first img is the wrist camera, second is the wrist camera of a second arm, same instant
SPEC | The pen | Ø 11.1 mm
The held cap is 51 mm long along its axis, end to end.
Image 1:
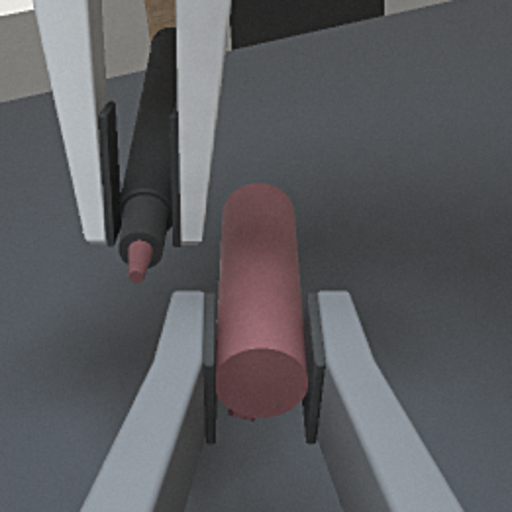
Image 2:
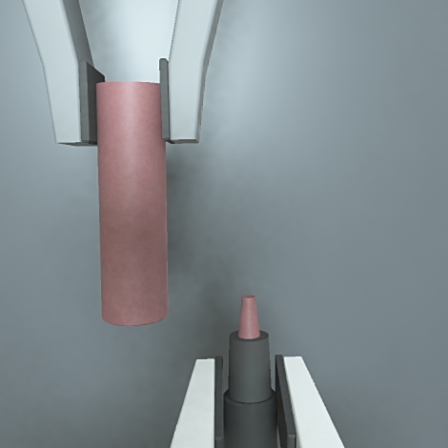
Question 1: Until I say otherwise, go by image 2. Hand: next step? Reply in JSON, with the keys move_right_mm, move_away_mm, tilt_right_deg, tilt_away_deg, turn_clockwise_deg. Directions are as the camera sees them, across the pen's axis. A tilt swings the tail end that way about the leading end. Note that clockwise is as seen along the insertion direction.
{"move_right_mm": 26.6, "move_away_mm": 14.5, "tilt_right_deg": -1, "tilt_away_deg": 2, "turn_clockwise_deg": 0}

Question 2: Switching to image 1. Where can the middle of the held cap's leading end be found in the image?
[258, 215]

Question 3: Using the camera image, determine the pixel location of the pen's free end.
[136, 277]

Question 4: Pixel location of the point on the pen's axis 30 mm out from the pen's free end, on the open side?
[122, 372]

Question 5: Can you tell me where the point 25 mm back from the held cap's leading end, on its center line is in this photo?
[259, 287]

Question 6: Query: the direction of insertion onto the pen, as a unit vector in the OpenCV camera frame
[0.00, -0.70, 0.72]

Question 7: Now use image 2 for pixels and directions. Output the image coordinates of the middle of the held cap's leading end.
[135, 315]

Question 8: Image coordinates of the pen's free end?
[248, 296]

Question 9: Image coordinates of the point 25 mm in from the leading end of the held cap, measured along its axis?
[133, 203]

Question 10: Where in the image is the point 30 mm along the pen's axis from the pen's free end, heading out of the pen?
[246, 177]

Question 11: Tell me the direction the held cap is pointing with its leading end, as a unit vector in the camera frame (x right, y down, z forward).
[0.01, 1.00, 0.08]

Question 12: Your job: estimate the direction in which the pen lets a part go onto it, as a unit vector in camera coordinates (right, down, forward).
[0.02, 1.00, 0.05]

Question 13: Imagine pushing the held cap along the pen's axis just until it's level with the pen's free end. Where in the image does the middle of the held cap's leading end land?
[135, 317]

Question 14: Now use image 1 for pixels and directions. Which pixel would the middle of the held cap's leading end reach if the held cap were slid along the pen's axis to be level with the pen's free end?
[258, 214]

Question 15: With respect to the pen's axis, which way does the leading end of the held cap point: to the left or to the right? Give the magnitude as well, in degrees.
1° right

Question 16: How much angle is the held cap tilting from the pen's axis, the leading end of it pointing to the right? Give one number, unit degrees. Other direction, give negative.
1
